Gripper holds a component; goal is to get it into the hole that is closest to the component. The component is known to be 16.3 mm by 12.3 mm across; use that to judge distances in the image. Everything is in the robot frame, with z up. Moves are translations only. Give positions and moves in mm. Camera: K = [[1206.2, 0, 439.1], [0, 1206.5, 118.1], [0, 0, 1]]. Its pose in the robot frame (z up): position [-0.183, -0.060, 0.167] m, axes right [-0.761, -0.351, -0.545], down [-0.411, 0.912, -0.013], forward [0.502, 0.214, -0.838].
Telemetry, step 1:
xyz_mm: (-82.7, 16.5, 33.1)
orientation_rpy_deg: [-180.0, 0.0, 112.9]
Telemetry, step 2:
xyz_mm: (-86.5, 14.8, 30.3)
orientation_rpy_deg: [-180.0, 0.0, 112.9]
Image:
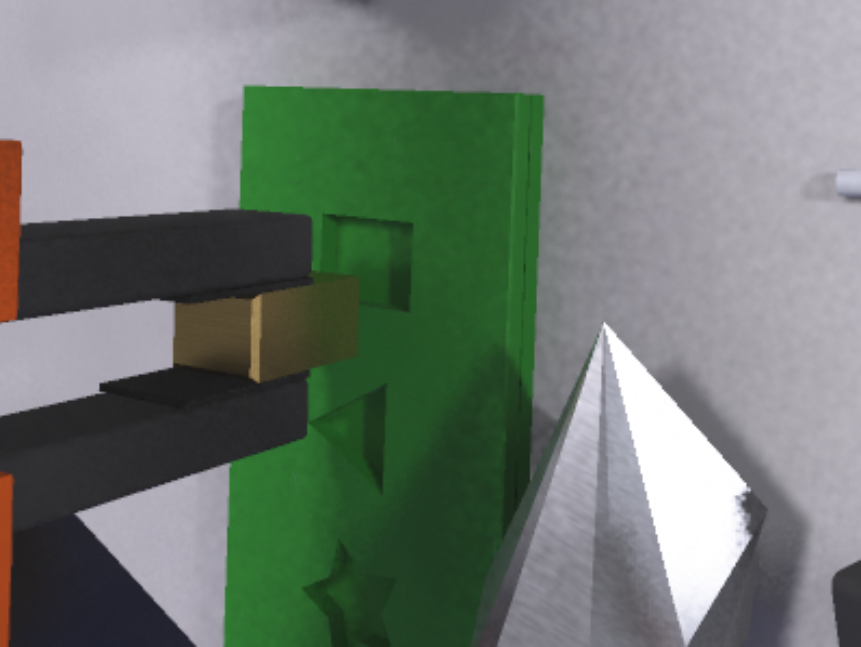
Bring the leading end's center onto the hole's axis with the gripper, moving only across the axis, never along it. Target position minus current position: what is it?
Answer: (1.3, -6.9, 0.0)
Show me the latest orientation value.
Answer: [-180.0, 0.0, 112.9]
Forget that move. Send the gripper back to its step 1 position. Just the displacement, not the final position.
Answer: (3.8, 1.7, 2.8)
